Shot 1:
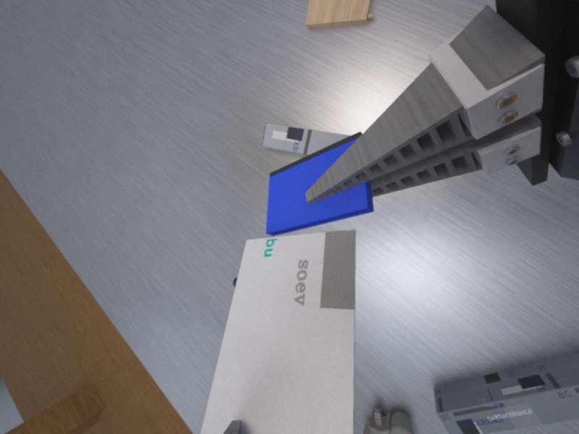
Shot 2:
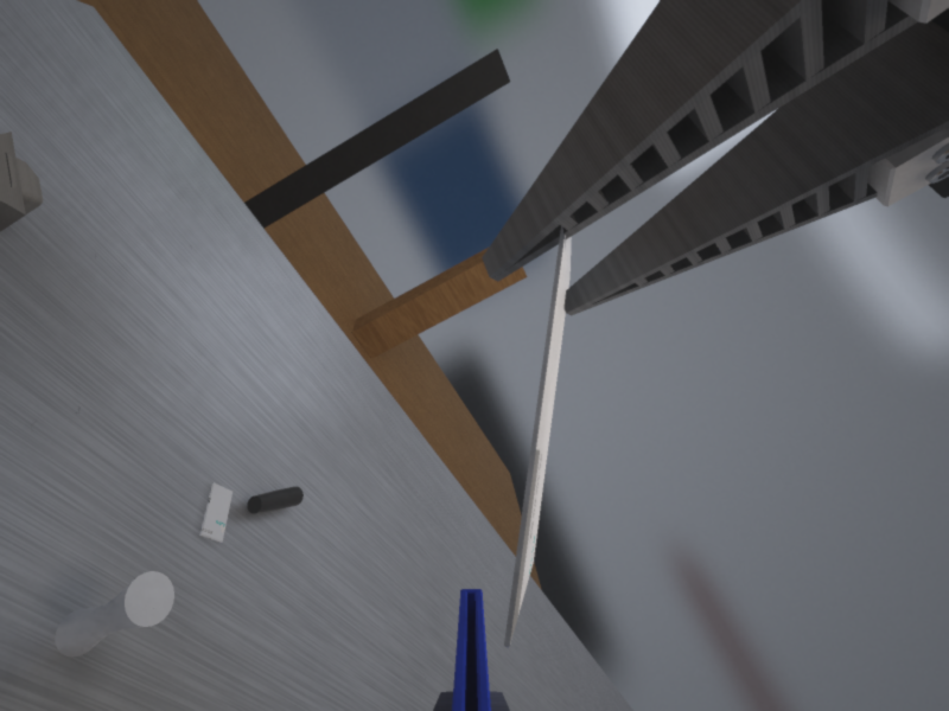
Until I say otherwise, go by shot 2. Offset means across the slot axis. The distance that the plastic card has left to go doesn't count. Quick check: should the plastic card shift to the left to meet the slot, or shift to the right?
It should shift to the left.
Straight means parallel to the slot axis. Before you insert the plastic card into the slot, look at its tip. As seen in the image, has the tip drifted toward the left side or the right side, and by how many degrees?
The left side, 10 degrees
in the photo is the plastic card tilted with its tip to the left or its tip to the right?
left
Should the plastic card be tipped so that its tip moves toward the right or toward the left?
Its tip should move toward the right.
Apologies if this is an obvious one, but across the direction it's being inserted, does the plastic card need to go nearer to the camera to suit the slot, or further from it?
nearer
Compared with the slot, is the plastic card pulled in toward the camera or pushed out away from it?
Pushed out
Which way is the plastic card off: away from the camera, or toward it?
away
